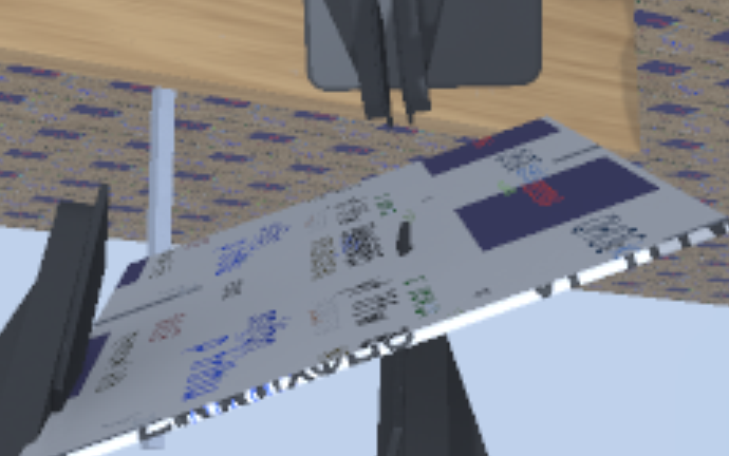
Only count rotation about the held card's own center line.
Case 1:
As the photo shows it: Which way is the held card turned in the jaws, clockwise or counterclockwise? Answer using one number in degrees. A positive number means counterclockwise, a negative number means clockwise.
+27
